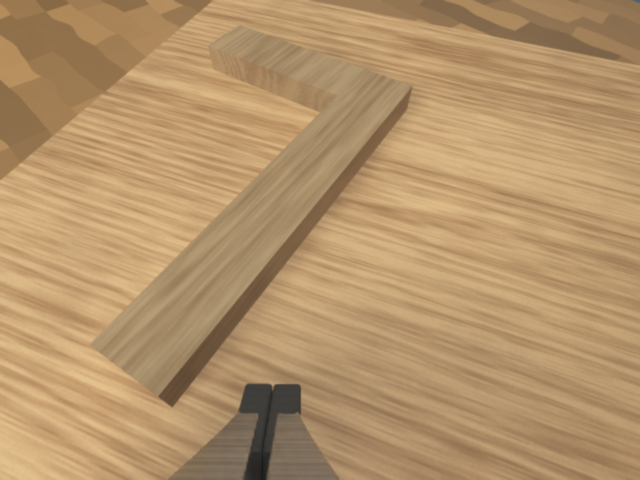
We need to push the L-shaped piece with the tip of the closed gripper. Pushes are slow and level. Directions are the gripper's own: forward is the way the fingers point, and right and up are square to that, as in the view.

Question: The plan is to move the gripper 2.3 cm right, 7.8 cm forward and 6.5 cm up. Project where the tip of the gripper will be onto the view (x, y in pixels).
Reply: (346, 151)

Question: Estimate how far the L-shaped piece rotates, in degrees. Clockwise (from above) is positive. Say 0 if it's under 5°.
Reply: 0
